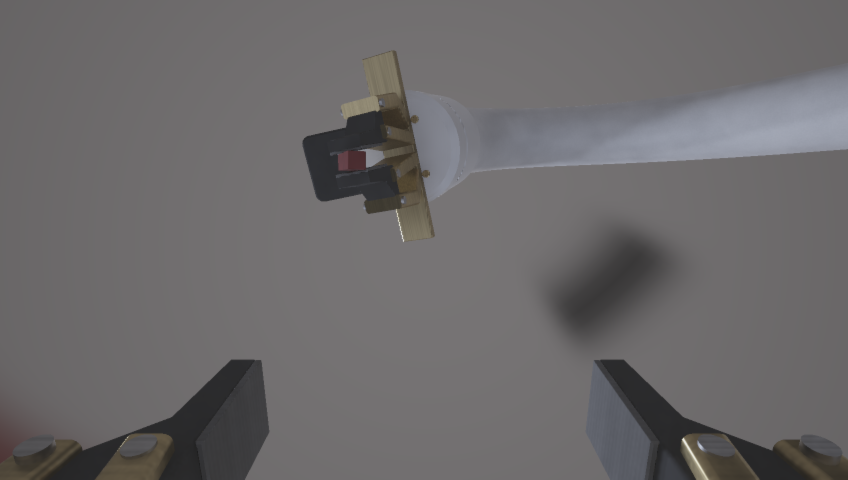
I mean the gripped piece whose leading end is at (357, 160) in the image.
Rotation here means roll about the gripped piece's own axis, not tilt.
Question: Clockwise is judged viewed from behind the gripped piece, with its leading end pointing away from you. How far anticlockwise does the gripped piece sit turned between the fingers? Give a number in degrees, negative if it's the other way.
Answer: 14
